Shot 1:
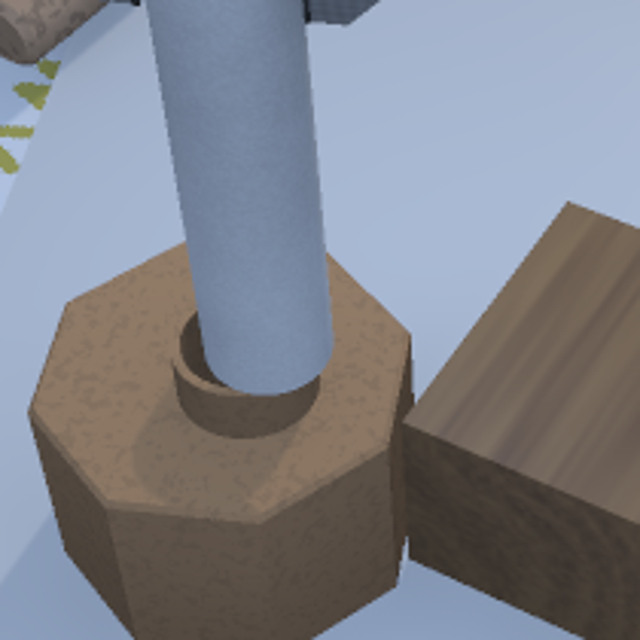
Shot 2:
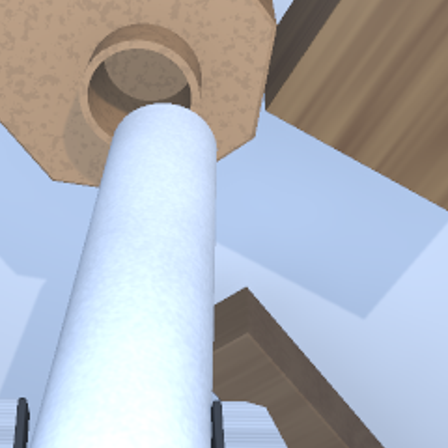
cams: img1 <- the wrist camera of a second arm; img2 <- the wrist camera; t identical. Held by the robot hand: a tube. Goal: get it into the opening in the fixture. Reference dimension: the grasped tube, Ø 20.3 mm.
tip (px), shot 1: [269, 344]
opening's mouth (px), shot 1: [242, 340]
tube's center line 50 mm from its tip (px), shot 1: [239, 112]
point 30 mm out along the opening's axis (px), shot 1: [224, 207]
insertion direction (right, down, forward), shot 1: [0.02, 0.65, 0.76]
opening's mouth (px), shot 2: [139, 98]
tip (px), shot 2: [163, 151]
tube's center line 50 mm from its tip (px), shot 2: [139, 321]
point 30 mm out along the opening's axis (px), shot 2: [120, 166]
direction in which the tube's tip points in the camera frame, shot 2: [0.10, -0.47, 0.88]
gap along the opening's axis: 7.6 mm
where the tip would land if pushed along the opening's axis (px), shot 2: [166, 135]
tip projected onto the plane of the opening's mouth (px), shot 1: [273, 376]
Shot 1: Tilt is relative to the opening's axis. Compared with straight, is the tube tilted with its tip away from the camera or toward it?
It's tilted with its tip away from the camera.
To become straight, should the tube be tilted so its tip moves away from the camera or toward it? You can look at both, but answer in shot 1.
It should be tilted so its tip moves toward the camera.
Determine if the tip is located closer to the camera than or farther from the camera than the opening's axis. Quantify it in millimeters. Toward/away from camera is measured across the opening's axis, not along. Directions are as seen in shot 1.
closer, 8.6 mm
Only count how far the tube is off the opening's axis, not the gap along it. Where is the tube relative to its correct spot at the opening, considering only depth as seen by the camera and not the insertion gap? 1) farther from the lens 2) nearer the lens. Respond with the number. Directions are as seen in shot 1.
2
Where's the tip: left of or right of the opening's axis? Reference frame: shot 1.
right
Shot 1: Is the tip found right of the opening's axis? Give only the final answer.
yes
